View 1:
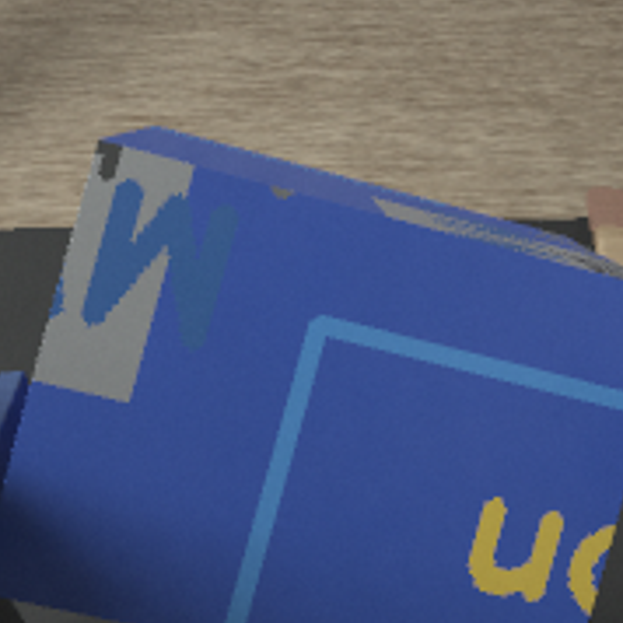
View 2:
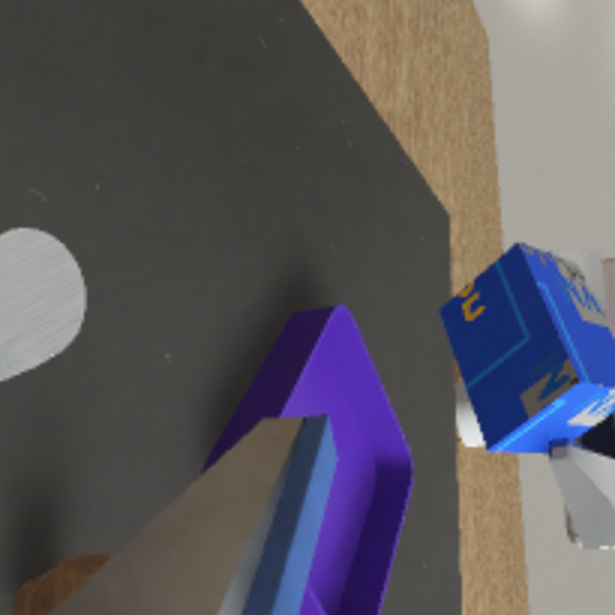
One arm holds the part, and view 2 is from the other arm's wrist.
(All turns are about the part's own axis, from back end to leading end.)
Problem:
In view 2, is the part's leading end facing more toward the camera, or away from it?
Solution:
Toward

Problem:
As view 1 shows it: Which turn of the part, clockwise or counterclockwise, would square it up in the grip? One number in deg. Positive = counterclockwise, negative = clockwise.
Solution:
18.9

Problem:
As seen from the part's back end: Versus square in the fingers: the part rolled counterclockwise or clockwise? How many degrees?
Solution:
18.9 degrees clockwise
